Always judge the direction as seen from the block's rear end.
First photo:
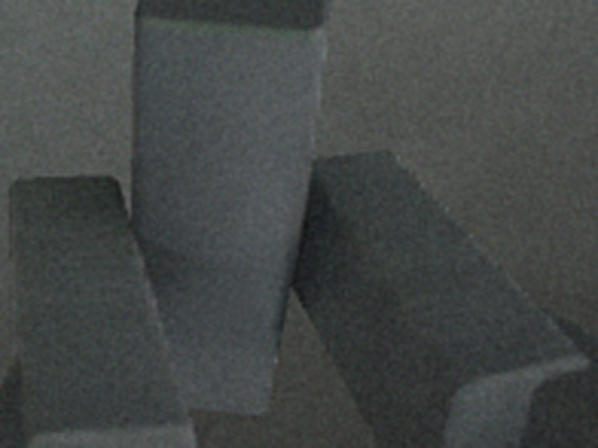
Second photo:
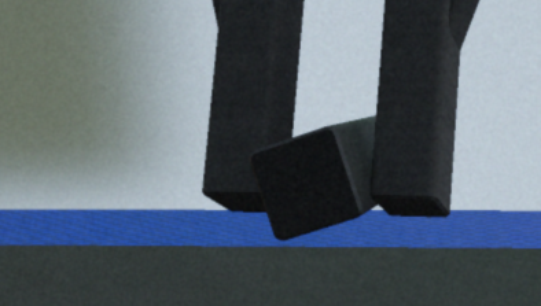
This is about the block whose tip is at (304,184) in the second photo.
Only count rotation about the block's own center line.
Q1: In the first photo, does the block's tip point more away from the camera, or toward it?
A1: Away

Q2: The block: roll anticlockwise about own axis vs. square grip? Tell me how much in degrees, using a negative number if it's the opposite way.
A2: -18
